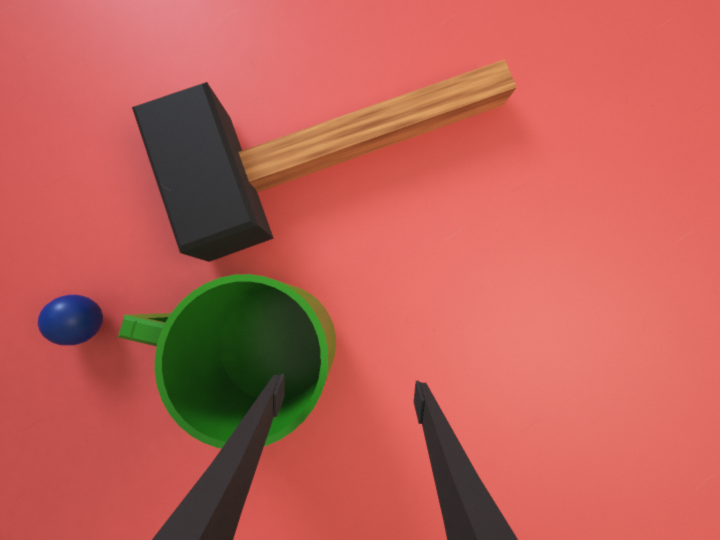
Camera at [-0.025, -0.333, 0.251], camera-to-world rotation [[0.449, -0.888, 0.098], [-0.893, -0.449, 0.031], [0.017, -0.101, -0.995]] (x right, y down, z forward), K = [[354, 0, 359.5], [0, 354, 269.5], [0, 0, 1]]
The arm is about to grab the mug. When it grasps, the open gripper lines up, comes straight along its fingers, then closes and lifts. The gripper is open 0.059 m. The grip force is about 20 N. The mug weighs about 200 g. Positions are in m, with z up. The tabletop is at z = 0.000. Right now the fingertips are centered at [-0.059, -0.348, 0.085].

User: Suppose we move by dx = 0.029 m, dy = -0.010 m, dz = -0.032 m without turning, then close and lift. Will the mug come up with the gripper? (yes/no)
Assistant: no
